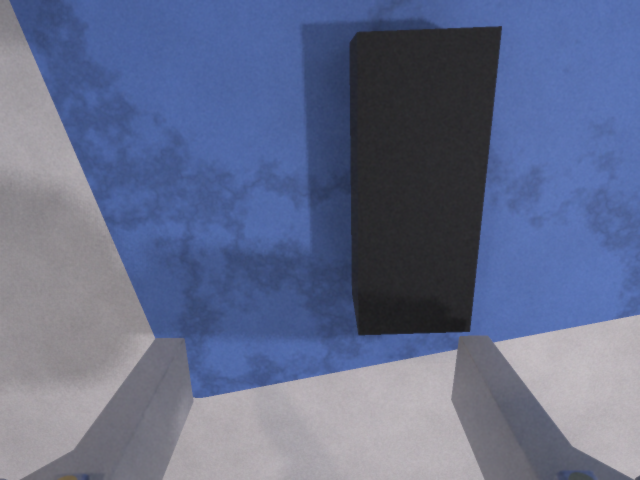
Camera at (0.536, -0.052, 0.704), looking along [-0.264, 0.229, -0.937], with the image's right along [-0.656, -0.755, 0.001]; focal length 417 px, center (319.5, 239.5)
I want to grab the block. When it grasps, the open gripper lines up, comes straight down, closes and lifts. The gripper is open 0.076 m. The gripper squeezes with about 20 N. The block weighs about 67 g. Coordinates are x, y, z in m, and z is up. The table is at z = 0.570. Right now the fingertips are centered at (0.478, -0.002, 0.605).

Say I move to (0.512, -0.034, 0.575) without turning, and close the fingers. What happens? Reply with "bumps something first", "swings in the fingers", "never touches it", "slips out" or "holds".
bumps something first

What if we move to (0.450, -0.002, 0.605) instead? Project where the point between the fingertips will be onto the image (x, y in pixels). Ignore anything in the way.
(383, 428)

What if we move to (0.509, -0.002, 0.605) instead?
(247, 299)
